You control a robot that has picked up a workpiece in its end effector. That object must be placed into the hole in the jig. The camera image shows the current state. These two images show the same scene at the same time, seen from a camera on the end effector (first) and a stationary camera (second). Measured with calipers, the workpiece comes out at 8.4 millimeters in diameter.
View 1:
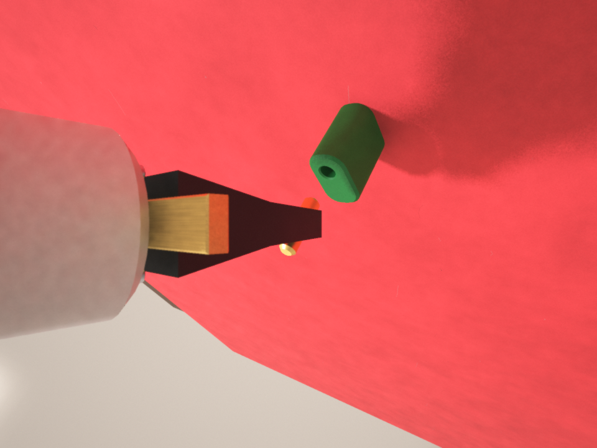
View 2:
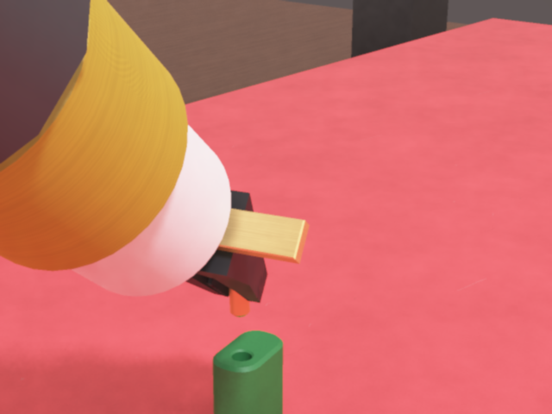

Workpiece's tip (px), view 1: (313, 200)
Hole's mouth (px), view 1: (327, 173)
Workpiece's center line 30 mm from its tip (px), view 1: (287, 250)
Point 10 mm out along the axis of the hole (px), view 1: (319, 187)
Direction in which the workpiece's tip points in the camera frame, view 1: [0.41, -0.78, 0.48]
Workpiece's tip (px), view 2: (240, 314)
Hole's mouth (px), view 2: (241, 355)
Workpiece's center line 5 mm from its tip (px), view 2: (239, 303)
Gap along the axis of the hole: 19 mm
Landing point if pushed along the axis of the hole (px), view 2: (240, 354)
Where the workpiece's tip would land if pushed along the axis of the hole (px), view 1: (328, 173)

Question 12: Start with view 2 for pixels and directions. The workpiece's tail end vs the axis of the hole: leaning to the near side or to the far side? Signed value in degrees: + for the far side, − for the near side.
1
